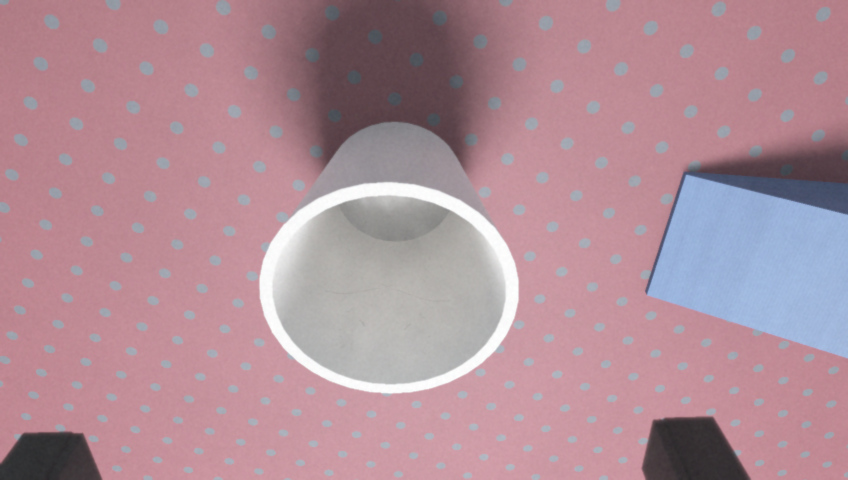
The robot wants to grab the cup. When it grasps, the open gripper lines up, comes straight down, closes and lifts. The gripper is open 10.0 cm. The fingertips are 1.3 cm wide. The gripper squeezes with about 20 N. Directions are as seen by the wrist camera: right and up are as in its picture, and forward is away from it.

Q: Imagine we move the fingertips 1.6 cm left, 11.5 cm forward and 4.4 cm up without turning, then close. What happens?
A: A finger hits the cup on the way in.

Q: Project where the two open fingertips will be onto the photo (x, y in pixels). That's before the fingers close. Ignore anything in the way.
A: [212, 227] and [491, 221]

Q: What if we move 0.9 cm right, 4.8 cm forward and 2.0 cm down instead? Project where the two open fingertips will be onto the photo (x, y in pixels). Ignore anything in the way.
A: [225, 471] and [616, 462]

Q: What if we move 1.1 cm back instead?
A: [62, 478] and [670, 464]

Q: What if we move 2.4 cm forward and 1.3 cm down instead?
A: [149, 476] and [606, 465]

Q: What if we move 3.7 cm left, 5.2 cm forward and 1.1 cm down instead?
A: [53, 433] and [437, 424]

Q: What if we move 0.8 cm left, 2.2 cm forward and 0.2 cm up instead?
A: [109, 412] and [575, 401]
